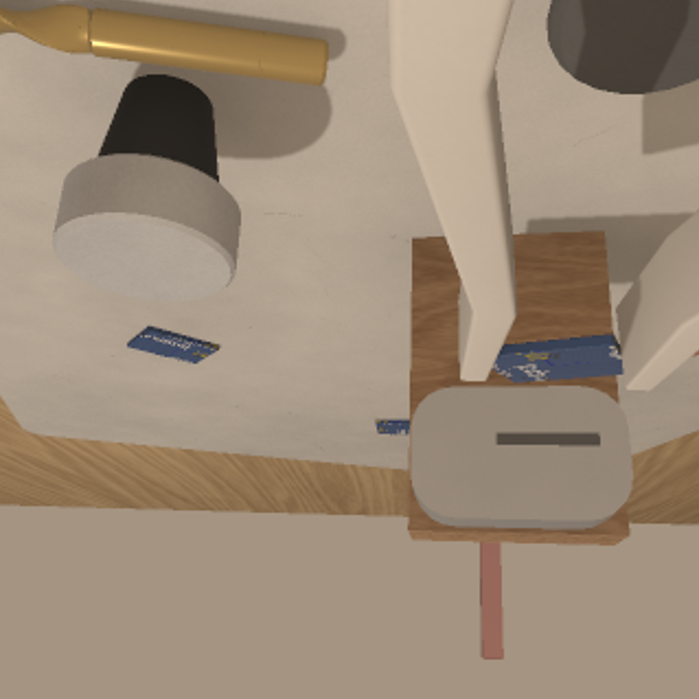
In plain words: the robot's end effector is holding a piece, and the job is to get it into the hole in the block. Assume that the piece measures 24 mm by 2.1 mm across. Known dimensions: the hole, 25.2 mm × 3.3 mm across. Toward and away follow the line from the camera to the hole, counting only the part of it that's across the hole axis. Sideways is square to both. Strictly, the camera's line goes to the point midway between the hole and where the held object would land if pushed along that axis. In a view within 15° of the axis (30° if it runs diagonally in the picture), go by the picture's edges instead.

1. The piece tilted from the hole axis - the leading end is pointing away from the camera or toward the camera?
Away

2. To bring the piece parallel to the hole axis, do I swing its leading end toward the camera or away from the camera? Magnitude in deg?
Toward, 17 degrees

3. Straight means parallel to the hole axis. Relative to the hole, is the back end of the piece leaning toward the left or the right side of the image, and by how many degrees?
Toward the left side, 11 degrees

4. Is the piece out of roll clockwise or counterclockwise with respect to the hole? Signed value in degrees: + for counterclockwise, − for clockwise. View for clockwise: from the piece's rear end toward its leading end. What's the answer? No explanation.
0

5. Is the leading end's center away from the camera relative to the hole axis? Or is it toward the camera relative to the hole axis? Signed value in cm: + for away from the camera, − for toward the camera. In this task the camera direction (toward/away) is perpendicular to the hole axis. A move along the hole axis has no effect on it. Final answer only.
+0.66

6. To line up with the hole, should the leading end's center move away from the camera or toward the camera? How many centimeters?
Toward, 0.66 cm
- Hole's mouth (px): x=547, y=438
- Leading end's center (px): x=570, y=373
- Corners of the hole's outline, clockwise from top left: x=495, y=432, x=599, y=432, x=600, y=445, x=496, y=444
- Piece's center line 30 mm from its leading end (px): x=544, y=348
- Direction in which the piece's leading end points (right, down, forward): [0.43, 0.15, 0.89]
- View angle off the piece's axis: 12 degrees
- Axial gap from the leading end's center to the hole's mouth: 3.00 cm
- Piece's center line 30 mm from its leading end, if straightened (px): x=595, y=316
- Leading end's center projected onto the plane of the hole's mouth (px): x=553, y=414
